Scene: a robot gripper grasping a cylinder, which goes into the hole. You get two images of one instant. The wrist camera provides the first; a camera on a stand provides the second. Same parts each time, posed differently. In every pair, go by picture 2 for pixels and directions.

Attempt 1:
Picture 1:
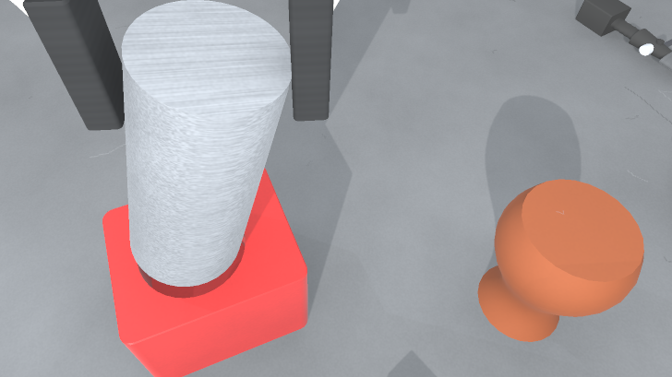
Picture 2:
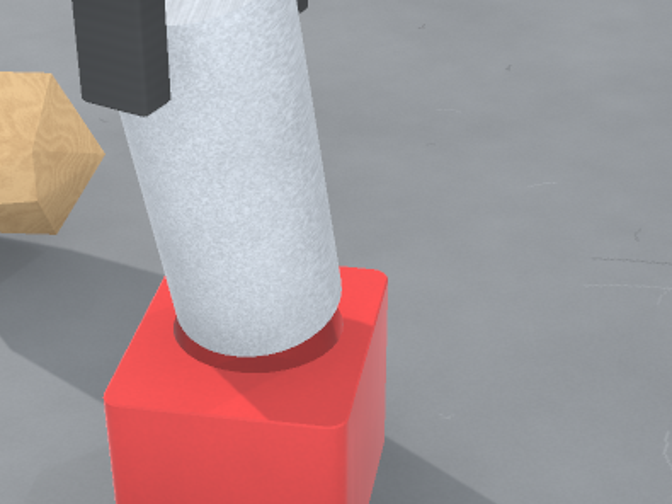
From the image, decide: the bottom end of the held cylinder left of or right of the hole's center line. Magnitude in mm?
right, 0.2 mm
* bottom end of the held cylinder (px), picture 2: x=258, y=294
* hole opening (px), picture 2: x=258, y=324
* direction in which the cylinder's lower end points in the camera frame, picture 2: [0.11, 0.65, 0.76]

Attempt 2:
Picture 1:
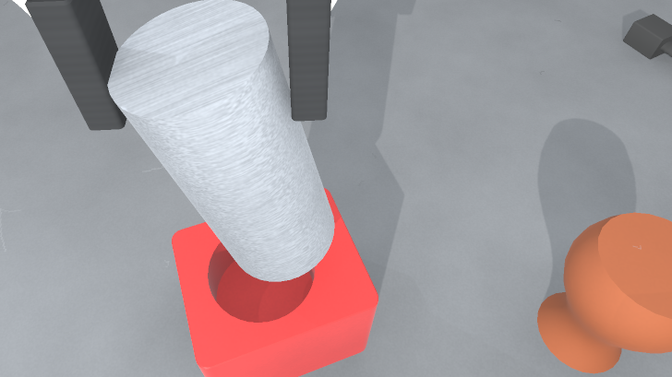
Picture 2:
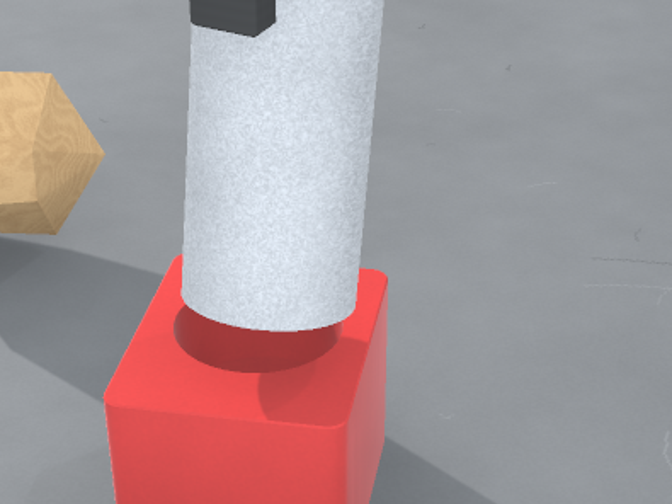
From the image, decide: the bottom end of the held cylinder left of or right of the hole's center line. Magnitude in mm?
right, 2.1 mm
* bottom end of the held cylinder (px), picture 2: x=268, y=297
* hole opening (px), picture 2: x=258, y=324
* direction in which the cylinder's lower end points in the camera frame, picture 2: [-0.09, 0.90, 0.43]

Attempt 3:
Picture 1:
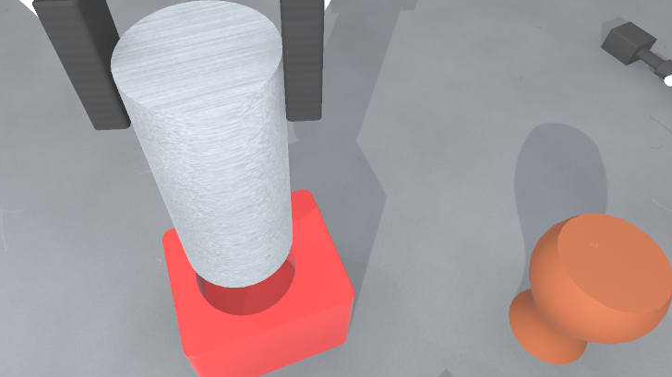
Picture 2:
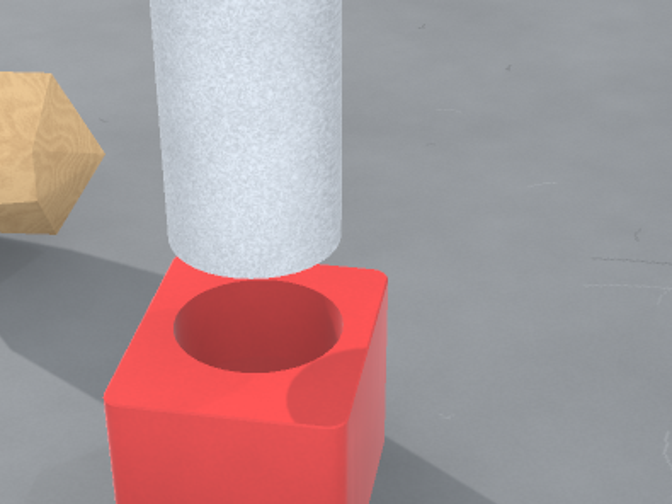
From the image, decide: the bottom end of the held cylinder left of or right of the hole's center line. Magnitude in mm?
0.0 mm
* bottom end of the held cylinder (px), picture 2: x=255, y=233
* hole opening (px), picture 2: x=258, y=324
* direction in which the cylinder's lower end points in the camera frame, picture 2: [-0.01, 0.80, 0.60]

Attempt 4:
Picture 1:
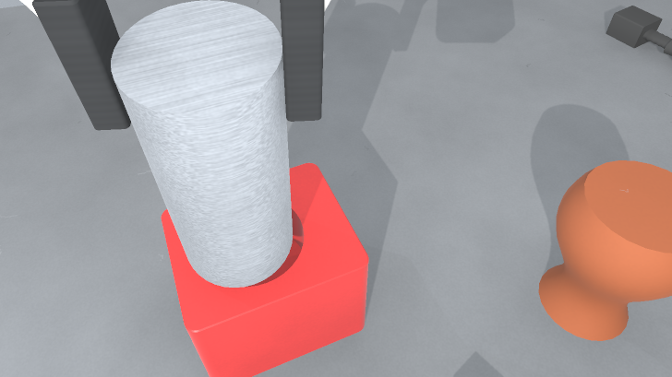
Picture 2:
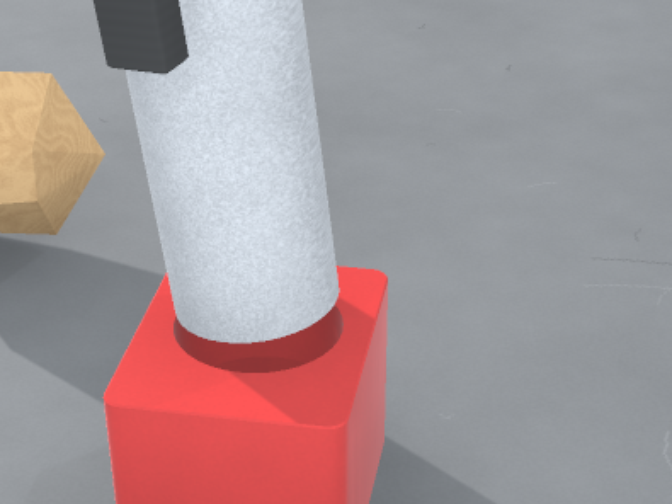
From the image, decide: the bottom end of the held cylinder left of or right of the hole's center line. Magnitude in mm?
left, 0.1 mm
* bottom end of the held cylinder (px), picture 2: x=257, y=297
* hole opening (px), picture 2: x=258, y=324
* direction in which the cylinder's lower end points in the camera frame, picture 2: [0.10, 0.80, 0.59]

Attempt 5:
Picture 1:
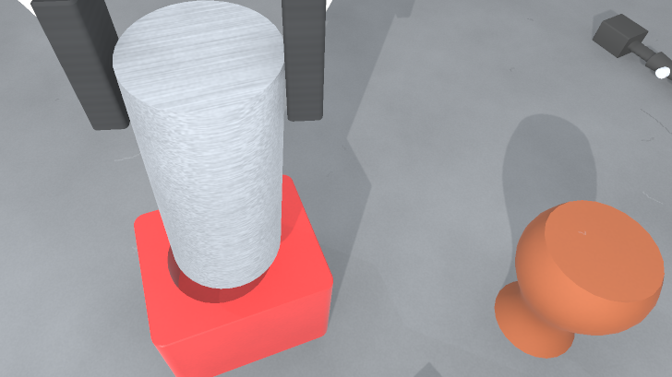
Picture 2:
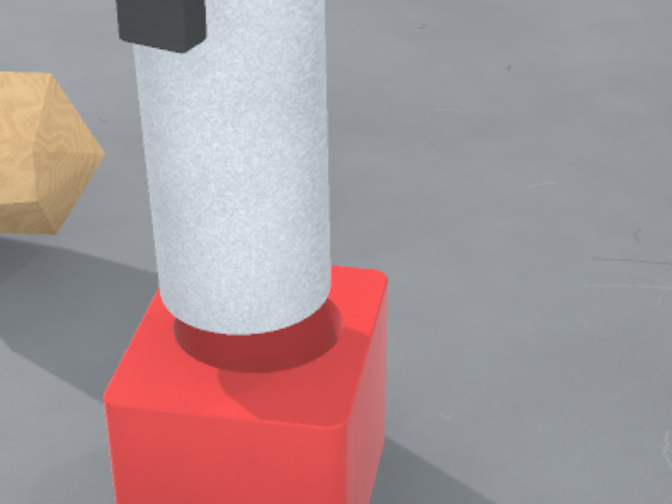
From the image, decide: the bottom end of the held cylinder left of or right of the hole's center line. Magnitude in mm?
left, 2.1 mm
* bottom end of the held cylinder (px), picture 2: x=245, y=284
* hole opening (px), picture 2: x=258, y=324
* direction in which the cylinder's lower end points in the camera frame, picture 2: [0.01, 0.78, 0.63]
